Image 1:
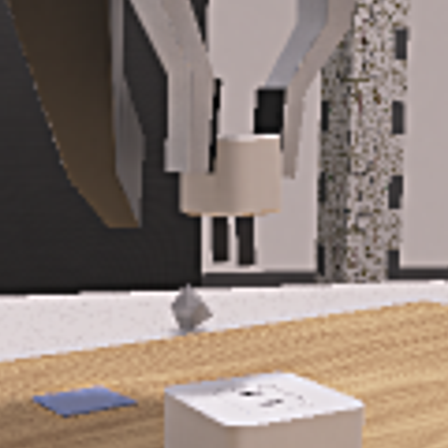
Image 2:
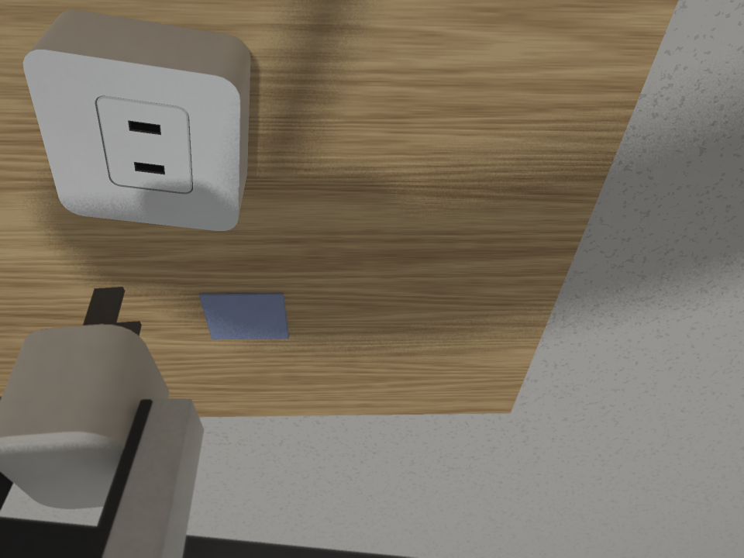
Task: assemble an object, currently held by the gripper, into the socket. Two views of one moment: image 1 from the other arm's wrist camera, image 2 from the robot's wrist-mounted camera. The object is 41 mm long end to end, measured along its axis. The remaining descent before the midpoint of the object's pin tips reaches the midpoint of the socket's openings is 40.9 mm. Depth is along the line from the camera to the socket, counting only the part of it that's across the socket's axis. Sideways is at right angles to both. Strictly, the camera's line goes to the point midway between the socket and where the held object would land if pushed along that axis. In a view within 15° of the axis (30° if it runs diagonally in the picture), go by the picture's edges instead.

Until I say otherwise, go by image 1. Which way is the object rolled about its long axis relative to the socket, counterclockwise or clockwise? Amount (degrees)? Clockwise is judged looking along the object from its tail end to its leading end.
Counterclockwise, 10 degrees
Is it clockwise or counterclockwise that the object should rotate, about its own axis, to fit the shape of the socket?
Clockwise
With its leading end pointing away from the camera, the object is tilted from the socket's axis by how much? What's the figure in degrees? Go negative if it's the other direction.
1
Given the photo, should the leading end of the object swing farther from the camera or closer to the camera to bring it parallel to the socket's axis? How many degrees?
Closer, 1 degree
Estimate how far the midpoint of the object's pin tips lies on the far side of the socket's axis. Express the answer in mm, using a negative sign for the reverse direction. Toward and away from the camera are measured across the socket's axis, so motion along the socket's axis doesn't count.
12.9
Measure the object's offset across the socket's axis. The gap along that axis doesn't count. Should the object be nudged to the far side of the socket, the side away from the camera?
No
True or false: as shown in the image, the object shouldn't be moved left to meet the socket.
True
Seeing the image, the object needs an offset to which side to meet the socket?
The right
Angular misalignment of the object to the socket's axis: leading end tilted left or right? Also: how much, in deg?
Right, 3 degrees
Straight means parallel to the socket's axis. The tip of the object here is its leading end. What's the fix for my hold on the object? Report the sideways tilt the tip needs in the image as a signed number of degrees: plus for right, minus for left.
-3°
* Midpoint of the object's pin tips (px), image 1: (233, 264)
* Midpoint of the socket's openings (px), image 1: (260, 398)
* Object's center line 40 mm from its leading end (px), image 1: (229, 140)
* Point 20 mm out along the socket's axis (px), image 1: (261, 336)
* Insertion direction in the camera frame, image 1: [-0.03, 0.99, 0.15]
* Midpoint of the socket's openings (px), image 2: (147, 148)
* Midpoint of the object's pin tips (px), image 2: (119, 306)
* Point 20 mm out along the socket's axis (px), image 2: (127, 196)
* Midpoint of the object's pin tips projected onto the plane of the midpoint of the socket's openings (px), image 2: (158, 196)
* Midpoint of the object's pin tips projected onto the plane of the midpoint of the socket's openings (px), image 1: (232, 387)
